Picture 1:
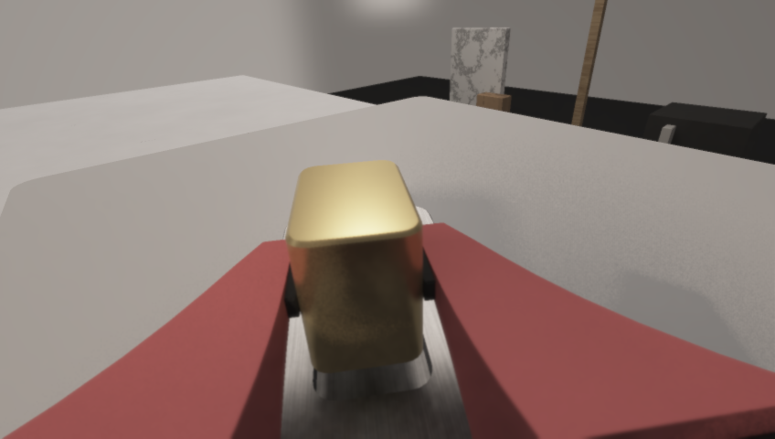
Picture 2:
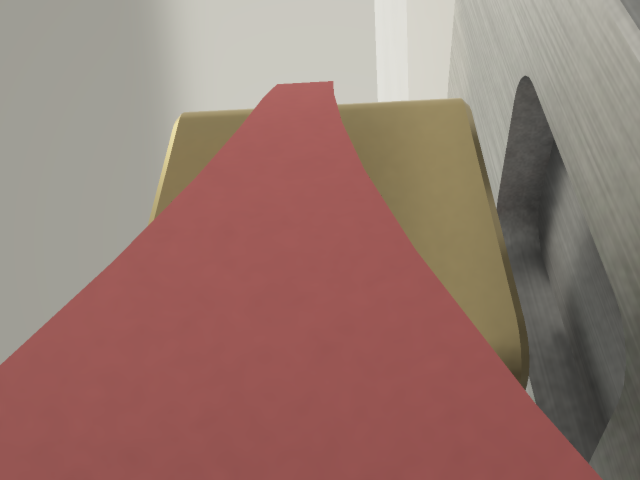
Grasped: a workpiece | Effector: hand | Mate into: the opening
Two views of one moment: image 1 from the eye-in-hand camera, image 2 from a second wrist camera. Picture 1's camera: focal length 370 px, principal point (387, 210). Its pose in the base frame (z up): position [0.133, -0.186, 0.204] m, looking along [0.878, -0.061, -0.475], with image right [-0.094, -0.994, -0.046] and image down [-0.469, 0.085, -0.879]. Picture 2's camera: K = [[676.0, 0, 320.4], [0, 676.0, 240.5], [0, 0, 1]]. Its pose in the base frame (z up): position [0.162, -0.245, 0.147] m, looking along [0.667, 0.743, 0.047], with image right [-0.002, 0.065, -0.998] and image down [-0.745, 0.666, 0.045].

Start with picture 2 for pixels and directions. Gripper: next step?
It's lined up and straight, so slide it straight in.
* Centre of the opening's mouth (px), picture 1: (368, 326)
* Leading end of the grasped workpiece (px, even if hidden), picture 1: (363, 308)
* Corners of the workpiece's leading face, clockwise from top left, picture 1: (319, 271), (397, 262), (422, 359), (314, 374)
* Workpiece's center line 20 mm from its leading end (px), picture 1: (356, 247)
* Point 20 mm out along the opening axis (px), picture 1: (362, 269)
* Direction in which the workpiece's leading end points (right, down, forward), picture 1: [0.05, 0.88, 0.47]
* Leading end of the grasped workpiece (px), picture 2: (481, 279)
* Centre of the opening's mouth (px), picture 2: (541, 272)
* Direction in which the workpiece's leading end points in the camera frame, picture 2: [1.00, -0.04, -0.05]
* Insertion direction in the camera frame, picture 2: [1.00, -0.04, -0.05]
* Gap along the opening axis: 6.6 mm
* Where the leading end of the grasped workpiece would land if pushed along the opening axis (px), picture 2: (540, 277)
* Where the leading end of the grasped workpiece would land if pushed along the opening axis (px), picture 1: (364, 326)
